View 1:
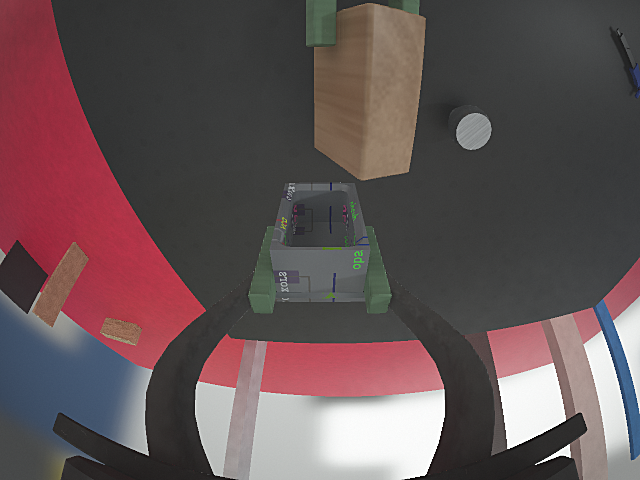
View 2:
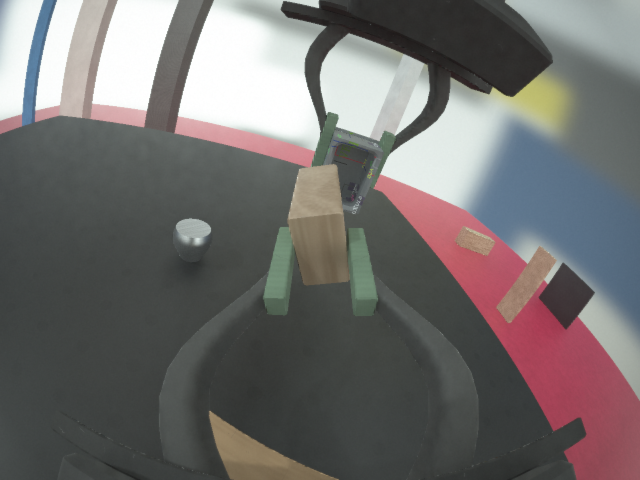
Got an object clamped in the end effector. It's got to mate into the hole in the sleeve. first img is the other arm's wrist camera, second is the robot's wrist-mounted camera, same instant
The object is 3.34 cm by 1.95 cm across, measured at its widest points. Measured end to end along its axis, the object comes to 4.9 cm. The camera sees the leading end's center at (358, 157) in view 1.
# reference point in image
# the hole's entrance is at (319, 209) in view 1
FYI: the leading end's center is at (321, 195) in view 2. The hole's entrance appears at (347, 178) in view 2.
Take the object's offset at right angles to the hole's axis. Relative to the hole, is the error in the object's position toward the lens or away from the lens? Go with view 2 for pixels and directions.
Away from the lens

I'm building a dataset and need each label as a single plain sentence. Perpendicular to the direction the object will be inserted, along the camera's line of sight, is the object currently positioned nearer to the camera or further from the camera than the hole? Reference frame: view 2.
It is positioned further from the camera.

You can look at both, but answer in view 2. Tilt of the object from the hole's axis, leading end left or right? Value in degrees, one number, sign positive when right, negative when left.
0

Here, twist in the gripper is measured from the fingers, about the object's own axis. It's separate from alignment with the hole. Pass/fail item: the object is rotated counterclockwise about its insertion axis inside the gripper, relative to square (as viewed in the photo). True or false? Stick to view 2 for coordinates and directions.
True

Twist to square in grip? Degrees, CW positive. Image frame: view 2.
+8°

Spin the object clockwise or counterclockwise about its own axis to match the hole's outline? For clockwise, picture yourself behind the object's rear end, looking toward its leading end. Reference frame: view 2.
Clockwise

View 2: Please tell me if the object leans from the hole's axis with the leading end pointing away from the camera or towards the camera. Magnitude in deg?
0°
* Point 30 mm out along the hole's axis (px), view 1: (319, 126)
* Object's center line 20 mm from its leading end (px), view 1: (361, 101)
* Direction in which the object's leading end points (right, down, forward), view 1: [0.00, 0.78, 0.63]
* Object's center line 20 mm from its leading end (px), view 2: (321, 214)
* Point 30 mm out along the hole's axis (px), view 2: (352, 201)
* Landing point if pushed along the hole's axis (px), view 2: (322, 182)
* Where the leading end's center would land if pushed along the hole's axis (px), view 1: (354, 199)
